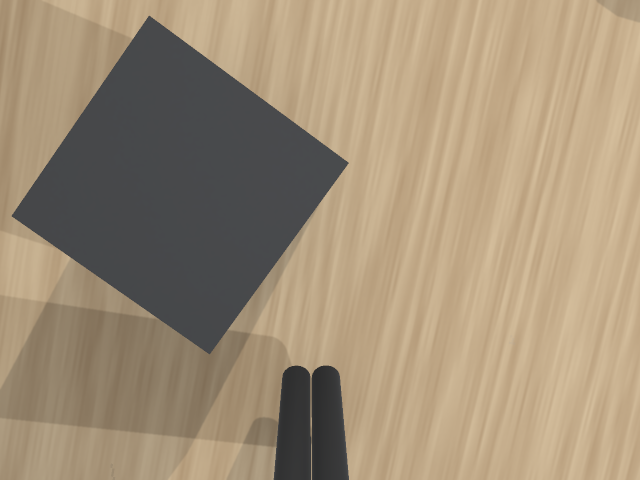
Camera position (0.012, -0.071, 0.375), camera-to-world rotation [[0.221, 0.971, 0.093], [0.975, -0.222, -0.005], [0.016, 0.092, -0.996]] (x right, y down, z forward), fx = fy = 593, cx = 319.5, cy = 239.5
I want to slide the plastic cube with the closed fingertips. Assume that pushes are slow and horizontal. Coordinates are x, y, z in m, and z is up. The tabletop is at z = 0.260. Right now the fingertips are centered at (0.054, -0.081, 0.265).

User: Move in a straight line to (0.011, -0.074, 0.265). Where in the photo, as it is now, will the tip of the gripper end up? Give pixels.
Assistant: (293, 185)

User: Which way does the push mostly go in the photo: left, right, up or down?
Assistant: up

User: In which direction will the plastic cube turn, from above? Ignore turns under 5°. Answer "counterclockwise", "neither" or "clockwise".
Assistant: counterclockwise

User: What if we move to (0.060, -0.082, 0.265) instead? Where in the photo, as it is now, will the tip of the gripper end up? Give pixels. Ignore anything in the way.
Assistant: (309, 442)
